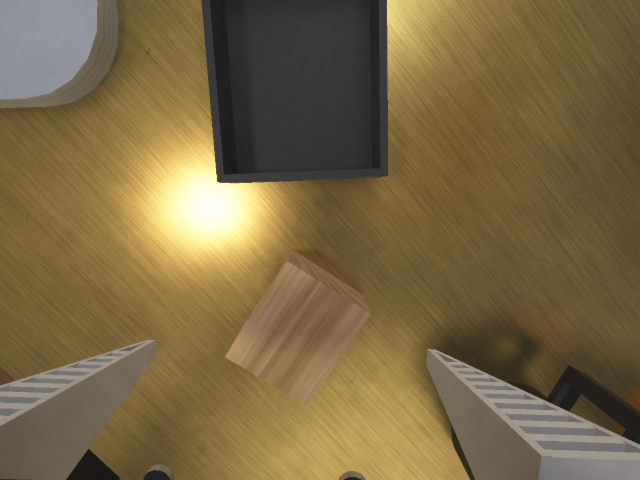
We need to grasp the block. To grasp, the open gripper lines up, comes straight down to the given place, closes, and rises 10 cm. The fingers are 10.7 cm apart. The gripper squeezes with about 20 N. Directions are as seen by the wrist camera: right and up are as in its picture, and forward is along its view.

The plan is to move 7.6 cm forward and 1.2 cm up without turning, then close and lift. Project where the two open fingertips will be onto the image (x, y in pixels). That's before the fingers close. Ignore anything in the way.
(216, 289) and (387, 294)

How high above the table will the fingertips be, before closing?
0.8 cm

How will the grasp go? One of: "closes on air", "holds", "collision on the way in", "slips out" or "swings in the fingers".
holds
